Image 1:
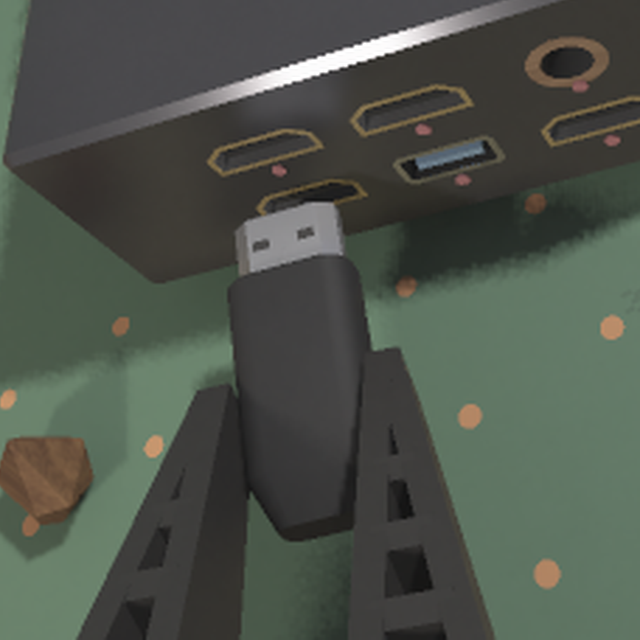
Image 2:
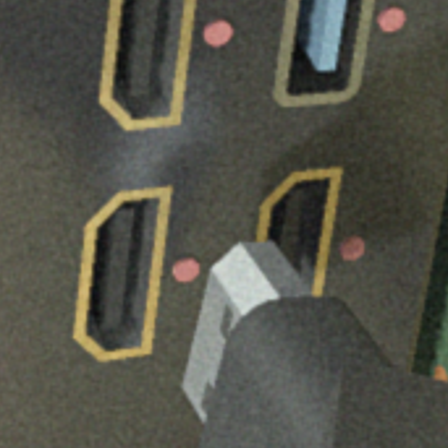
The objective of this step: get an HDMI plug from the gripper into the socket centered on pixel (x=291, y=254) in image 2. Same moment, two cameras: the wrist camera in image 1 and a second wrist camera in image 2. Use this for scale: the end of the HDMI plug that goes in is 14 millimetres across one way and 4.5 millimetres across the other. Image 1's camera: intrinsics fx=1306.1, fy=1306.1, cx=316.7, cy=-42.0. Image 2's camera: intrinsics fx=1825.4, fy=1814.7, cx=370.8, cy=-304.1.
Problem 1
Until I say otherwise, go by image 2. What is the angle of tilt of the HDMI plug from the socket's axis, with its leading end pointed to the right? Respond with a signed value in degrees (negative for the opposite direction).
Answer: -7
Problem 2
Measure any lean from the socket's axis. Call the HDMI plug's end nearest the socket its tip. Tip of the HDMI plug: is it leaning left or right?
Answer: Left.
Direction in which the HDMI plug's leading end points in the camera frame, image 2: [-0.44, -0.28, 0.85]
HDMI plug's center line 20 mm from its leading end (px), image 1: [304, 360]
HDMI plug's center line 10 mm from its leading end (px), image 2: [276, 406]
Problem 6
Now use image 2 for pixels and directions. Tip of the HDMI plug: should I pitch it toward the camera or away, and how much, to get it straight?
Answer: Toward, 3°
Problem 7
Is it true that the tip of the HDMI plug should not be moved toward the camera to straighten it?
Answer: No
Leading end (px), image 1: [284, 217]
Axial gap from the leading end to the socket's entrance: 7.3 mm
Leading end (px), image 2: [222, 324]
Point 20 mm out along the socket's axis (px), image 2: [384, 435]
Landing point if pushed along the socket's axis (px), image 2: [195, 261]
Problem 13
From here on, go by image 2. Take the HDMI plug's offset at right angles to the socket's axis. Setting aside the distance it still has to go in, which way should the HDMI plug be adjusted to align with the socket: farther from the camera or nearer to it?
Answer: Farther
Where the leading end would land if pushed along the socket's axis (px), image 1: [285, 170]
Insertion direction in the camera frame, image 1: [-0.01, -0.75, 0.66]
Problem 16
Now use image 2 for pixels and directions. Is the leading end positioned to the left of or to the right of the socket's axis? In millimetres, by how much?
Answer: 6.9 mm left
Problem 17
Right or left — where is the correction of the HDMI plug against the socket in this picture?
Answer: Right
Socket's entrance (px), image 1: [308, 198]
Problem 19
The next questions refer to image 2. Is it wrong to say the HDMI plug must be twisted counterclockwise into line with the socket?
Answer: No
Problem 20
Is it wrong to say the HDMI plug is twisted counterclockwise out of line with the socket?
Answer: Yes
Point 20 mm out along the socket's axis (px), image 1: [309, 331]
